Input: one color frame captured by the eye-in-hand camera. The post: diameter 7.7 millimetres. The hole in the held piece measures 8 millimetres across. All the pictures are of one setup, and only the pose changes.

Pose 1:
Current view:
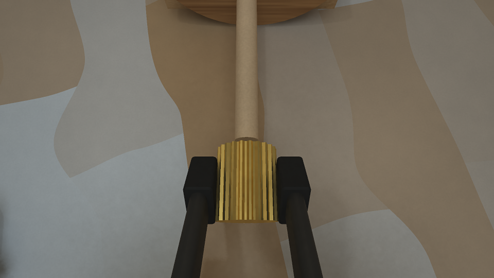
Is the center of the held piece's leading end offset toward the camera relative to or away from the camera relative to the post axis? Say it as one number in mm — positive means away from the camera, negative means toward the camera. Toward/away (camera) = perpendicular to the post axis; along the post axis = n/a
0

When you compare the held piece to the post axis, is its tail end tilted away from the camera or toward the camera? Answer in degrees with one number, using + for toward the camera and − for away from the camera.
3
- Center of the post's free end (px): (246, 140)

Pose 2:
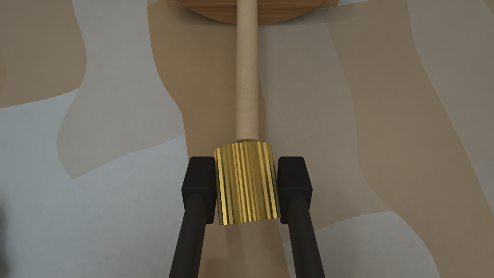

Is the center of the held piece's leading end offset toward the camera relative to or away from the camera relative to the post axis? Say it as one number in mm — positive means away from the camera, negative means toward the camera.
0

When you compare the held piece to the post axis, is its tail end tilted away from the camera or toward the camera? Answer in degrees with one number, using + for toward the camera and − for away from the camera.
0
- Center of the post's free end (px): (247, 142)

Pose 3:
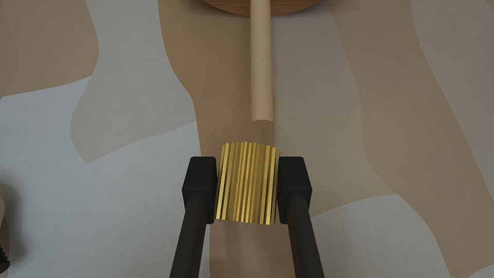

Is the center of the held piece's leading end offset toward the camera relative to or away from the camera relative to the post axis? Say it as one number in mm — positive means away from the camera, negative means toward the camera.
-2

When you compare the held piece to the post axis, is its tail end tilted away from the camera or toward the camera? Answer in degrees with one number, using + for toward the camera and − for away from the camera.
0
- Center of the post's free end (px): (262, 123)
